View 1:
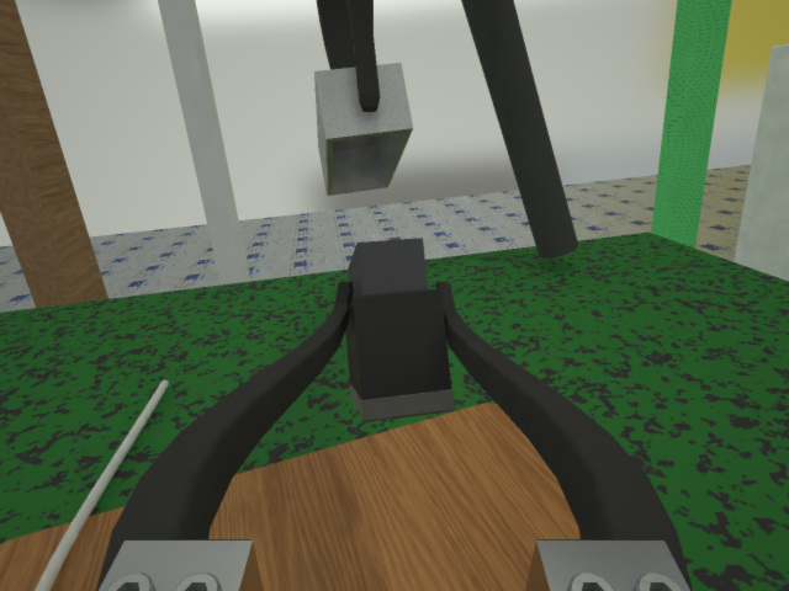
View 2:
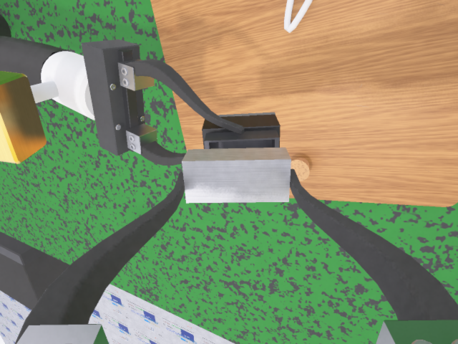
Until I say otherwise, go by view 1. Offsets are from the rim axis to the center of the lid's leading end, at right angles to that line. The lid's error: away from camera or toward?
Toward the camera.
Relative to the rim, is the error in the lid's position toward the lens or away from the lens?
Toward the lens
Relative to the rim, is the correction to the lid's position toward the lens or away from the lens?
Away from the lens
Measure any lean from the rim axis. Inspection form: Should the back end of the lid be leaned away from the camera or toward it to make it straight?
The back end should be leaned 2° away from the camera.
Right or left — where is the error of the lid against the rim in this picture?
Left
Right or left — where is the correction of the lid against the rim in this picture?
Right
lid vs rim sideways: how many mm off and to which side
2.4 mm, left
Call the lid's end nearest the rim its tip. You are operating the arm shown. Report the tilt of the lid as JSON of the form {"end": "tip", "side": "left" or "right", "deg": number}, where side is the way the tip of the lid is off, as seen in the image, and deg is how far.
{"end": "tip", "side": "right", "deg": 5}
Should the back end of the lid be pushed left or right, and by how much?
Right, 5°
